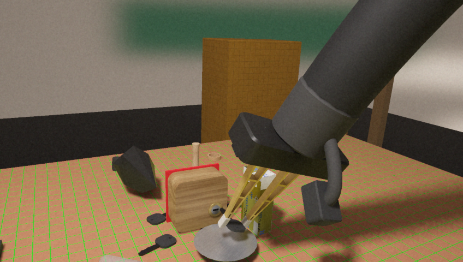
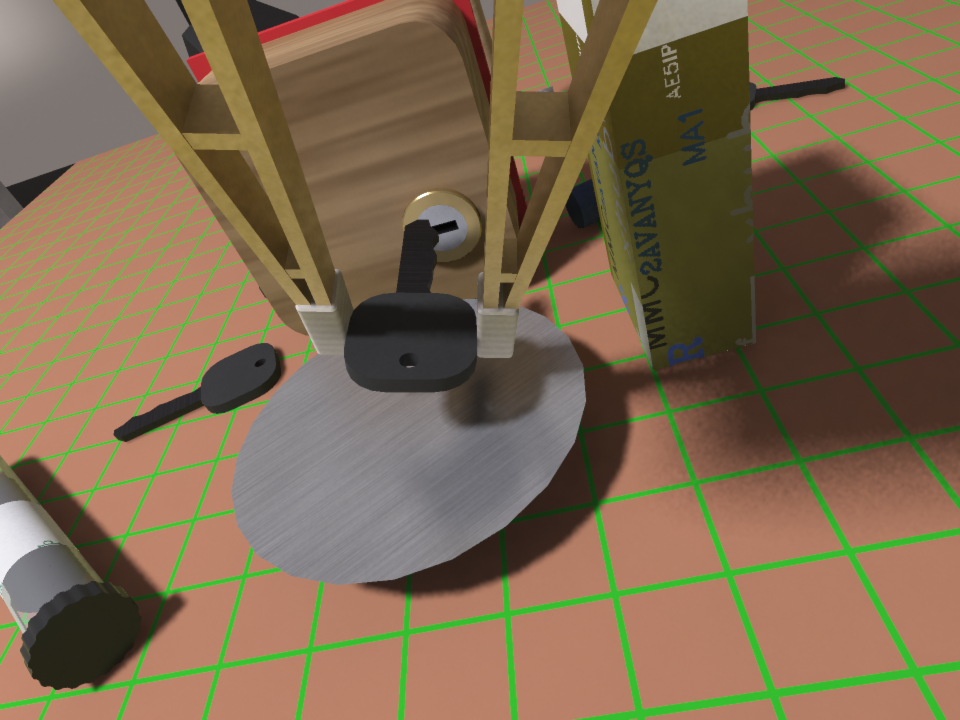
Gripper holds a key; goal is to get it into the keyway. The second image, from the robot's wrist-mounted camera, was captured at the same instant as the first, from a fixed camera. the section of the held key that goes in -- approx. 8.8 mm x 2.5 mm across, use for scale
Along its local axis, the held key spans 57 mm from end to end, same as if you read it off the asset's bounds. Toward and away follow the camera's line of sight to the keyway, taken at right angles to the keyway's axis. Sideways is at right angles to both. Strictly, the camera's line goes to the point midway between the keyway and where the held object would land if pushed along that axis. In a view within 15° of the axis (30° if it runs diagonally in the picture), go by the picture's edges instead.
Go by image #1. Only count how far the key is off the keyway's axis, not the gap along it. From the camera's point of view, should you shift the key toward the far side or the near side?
The far side
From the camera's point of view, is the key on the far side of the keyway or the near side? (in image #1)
The near side
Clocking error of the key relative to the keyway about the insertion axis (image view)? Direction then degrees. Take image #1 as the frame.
CW 18 deg
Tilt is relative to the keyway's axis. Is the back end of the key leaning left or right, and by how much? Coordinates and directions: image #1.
Left, 2°
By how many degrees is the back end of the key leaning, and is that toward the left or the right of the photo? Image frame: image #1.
2°, toward the left.
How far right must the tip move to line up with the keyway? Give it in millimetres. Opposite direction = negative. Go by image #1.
-7.6
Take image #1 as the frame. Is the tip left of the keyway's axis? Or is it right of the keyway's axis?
right
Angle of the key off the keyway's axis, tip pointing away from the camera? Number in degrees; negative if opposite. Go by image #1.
-3
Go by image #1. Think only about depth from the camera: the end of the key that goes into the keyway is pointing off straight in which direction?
Toward the camera
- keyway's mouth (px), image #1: (215, 209)
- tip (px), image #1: (221, 208)
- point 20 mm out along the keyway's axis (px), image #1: (221, 216)
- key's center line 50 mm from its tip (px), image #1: (237, 228)
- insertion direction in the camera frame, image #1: [-0.43, -0.28, 0.86]
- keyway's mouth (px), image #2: (441, 228)
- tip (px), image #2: (423, 223)
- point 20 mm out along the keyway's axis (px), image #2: (438, 265)
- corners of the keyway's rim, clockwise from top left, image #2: (424, 228), (455, 219), (458, 229), (428, 237)
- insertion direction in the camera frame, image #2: [0.00, -0.65, 0.76]
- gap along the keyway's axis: 18.9 mm
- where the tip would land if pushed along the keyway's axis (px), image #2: (428, 190)
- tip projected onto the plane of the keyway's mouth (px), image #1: (216, 202)
